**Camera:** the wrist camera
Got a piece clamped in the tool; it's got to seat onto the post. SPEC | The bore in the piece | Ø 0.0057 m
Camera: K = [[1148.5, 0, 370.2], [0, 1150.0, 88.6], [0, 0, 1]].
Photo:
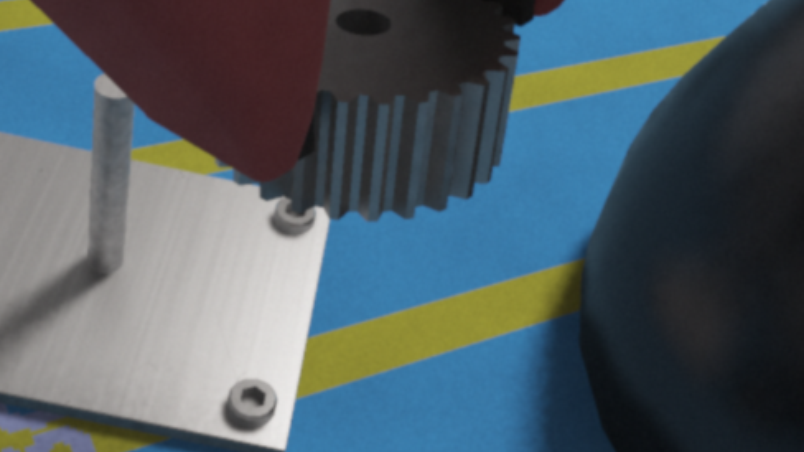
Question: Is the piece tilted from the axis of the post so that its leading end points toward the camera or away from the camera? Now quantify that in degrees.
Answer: Toward, 8.7 degrees
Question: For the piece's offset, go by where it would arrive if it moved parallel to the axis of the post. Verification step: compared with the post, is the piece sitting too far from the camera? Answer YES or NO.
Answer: NO
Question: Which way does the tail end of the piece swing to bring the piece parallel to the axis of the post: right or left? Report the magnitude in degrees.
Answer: Right, 5.7 degrees
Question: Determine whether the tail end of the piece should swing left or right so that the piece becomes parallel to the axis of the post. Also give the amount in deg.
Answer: Right, 5.7 degrees
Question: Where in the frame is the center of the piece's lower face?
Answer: (354, 130)
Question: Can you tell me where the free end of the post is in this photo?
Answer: (115, 84)
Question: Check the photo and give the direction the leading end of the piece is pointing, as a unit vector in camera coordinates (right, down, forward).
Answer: [-0.08, 0.86, 0.51]
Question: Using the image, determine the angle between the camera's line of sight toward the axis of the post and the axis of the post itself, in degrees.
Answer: 49.9 degrees
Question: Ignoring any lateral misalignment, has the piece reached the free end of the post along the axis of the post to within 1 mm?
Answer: No
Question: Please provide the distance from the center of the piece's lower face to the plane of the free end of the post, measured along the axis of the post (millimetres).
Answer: 15.4 mm
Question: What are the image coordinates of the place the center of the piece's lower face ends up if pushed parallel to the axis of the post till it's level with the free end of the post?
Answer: (331, 230)
